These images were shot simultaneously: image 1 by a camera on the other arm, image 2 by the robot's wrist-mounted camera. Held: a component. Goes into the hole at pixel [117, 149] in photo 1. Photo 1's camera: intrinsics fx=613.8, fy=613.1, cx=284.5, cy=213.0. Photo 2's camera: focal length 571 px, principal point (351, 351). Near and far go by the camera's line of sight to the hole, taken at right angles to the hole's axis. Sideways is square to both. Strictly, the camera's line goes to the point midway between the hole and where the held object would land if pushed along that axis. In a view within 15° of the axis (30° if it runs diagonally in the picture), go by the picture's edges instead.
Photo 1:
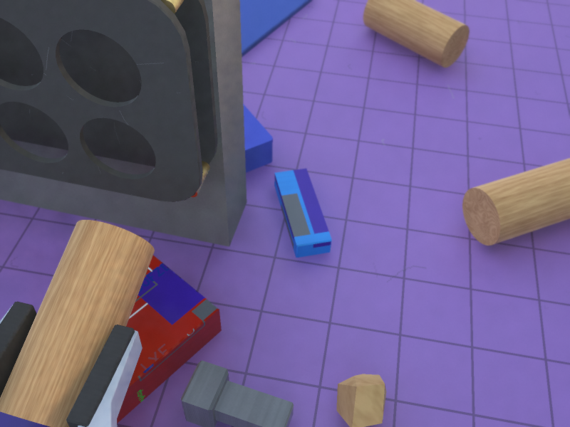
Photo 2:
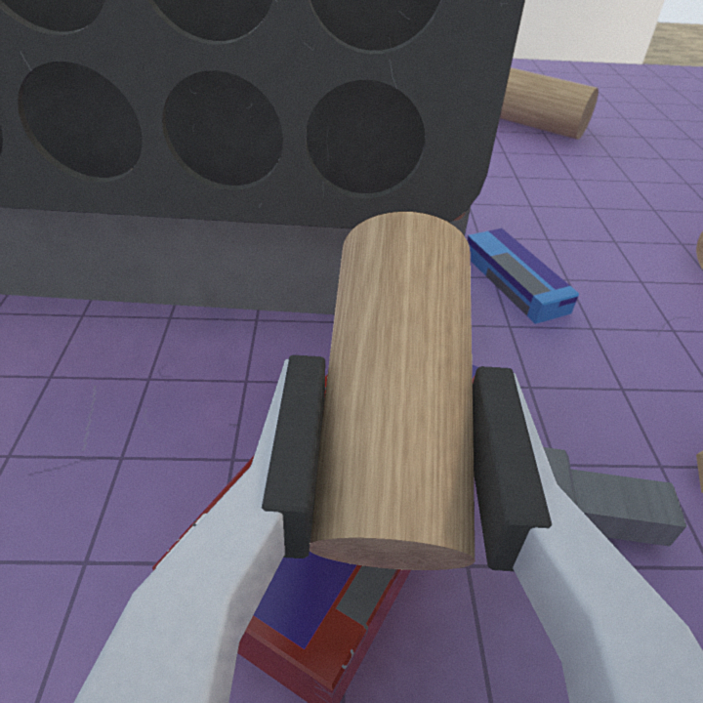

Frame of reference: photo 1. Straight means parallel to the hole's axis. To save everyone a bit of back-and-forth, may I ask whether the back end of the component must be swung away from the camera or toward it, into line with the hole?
Toward
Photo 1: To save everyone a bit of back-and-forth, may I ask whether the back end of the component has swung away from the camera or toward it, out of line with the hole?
Away
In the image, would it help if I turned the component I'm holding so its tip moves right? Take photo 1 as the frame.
Yes
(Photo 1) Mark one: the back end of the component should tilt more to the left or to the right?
left
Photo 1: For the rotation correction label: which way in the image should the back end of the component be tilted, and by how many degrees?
Left, 7°
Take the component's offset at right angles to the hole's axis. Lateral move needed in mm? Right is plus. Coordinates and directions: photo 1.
-14.2 mm
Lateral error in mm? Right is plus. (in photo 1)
14.2 mm
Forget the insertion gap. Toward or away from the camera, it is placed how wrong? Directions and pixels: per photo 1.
Too far away from the camera
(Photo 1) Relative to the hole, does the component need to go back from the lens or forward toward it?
Forward toward the lens, 5.1 mm.
